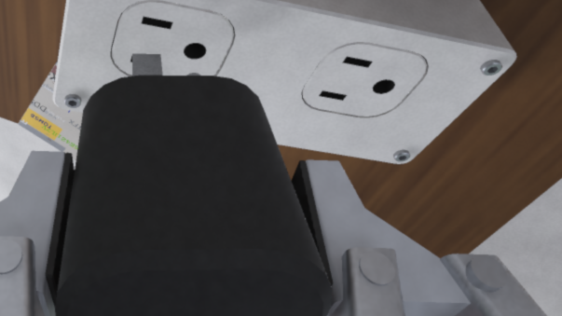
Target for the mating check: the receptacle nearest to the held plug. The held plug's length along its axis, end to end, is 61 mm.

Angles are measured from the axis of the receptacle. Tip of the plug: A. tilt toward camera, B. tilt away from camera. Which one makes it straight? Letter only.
A

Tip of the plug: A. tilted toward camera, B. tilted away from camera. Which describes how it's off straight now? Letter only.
B

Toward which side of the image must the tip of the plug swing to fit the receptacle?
Right

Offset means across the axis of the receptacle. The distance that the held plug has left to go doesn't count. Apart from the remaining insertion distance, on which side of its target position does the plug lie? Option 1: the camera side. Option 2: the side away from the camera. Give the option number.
2

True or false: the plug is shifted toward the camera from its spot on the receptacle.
False

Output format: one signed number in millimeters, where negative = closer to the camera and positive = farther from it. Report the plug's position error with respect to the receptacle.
2.1

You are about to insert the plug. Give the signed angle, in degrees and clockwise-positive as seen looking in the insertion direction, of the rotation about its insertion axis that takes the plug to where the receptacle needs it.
+11.5°

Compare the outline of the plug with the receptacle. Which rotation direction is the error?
Counterclockwise

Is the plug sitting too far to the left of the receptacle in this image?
Yes

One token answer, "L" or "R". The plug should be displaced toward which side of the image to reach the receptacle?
R
